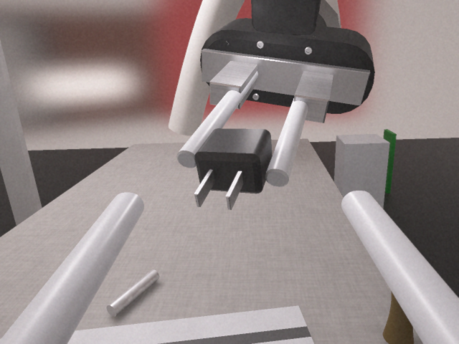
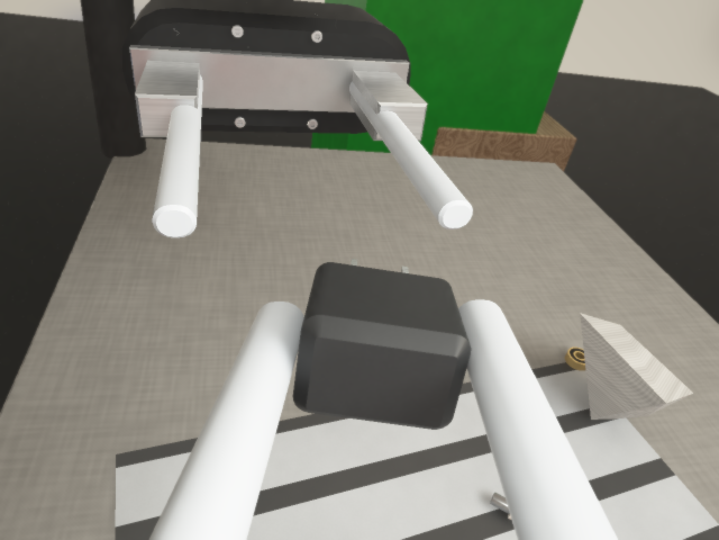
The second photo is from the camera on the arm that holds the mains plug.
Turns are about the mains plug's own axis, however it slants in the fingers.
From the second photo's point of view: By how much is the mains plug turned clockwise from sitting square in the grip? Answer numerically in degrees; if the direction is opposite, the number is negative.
10.0
